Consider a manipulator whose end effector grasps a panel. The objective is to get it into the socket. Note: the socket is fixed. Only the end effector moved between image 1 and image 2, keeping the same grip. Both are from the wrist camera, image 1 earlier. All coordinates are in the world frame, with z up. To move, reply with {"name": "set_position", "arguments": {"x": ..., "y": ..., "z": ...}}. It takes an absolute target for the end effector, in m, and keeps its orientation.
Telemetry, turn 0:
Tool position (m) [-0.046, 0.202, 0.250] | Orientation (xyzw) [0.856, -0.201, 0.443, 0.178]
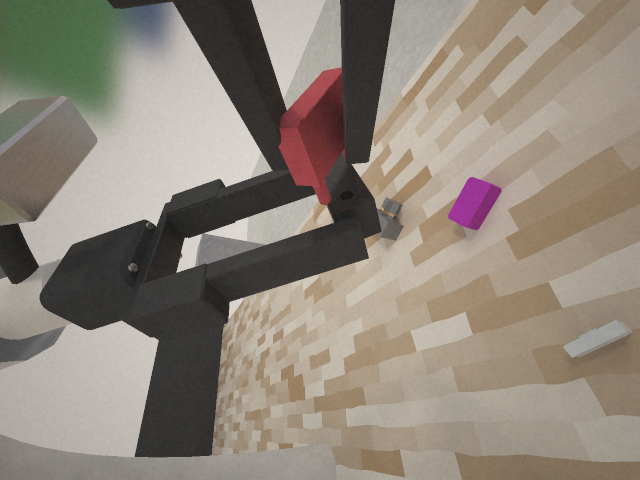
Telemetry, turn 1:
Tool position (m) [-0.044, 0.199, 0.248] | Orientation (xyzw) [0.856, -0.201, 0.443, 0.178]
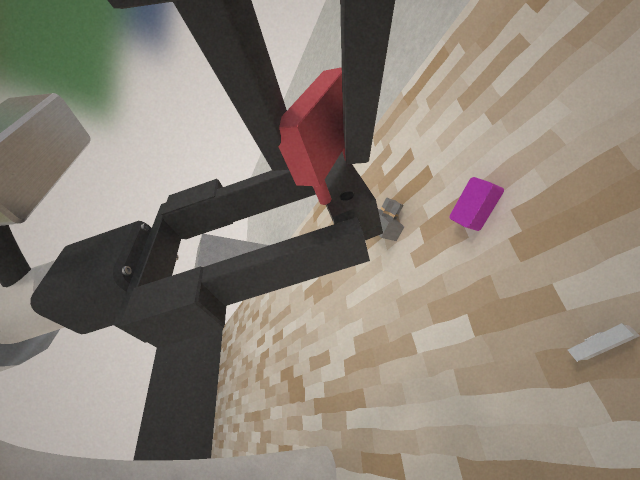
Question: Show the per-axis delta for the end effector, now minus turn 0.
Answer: [0.002, -0.003, -0.002]

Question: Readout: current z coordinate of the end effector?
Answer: 0.248

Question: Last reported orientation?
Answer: [0.856, -0.201, 0.443, 0.178]
